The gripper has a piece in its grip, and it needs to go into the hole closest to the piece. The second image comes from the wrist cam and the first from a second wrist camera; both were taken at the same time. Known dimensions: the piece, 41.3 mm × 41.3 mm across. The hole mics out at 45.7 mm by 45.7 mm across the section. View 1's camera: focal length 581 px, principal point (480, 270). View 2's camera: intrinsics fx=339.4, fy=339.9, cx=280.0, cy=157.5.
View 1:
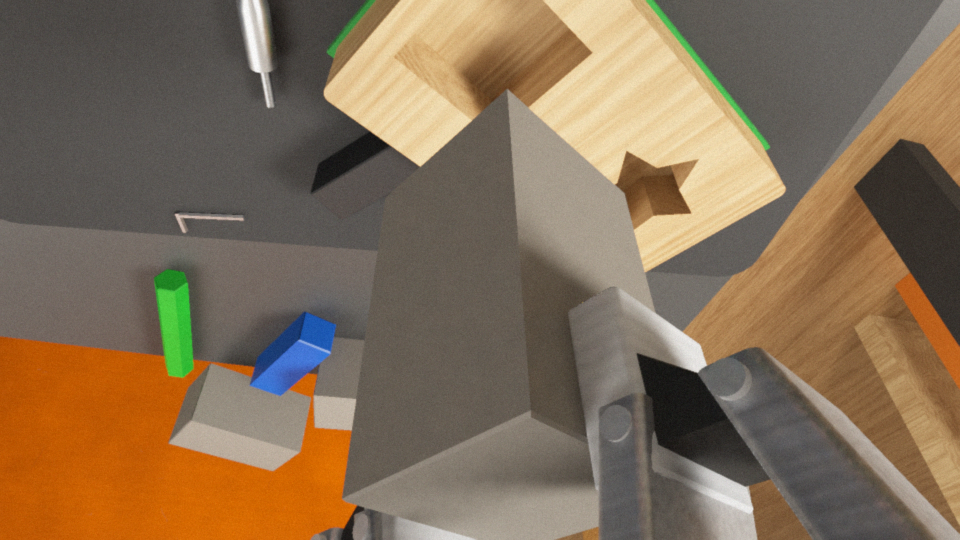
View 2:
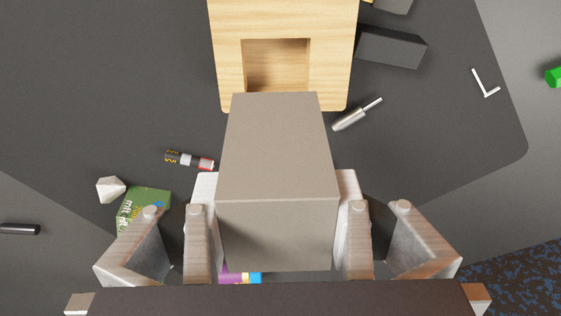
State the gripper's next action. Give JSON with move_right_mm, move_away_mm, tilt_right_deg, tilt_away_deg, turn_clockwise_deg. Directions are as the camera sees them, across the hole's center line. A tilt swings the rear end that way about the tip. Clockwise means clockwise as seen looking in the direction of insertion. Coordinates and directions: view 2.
{"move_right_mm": 1.2, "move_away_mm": 0.3, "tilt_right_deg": 0, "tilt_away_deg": 0, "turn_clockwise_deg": 0}

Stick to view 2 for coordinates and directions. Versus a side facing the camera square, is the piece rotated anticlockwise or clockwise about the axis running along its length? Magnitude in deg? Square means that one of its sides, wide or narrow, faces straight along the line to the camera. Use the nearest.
Clockwise, 0.1°
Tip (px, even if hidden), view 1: (504, 193)
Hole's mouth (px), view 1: (493, 54)
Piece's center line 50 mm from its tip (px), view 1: (514, 370)
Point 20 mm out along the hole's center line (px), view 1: (494, 88)
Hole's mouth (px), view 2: (276, 71)
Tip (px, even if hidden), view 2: (275, 126)
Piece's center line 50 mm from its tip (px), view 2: (277, 193)
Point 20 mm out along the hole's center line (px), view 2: (276, 84)
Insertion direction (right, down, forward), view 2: [-0.02, -0.63, 0.78]
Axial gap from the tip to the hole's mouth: 68.5 mm
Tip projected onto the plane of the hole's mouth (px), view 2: (274, 71)
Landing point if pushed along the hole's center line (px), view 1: (496, 52)
